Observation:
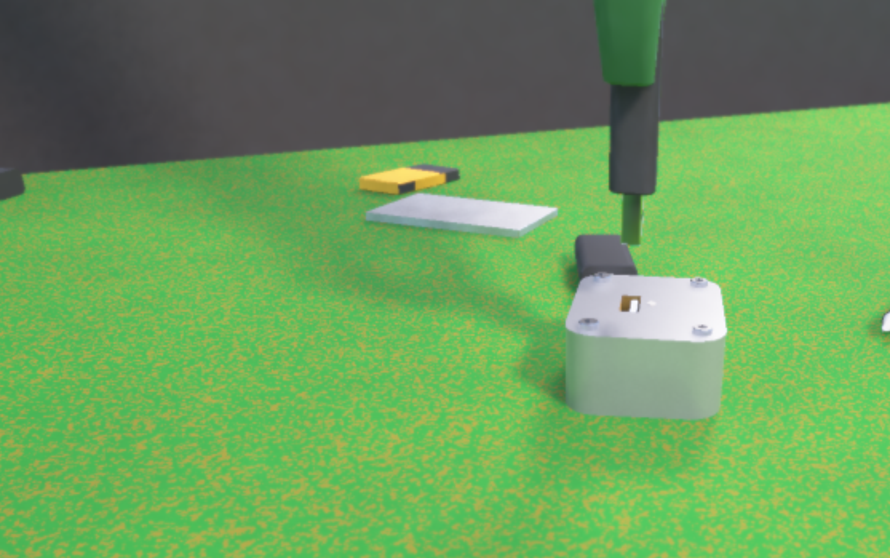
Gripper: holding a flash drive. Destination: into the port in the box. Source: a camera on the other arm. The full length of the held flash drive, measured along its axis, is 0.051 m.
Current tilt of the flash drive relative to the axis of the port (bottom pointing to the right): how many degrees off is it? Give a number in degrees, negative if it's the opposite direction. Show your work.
Bottom at (631, 238)
30 mm back along its center line: (635, 105)
If it were straight, that would be at (635, 105)
The difference has a component of 0.0 px to the right
At about 4.54 px/mm, that's 0.0 / 4.54 = 0.0 mm
Its top leans asin(0.0 / 30) = 0° that way
Answer: 0
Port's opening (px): (630, 303)
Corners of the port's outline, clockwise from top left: (622, 295), (641, 296), (639, 312), (618, 311)
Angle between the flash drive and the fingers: 1°
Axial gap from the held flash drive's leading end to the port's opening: 16.0 mm
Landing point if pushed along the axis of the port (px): (630, 303)
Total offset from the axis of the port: 0.2 mm
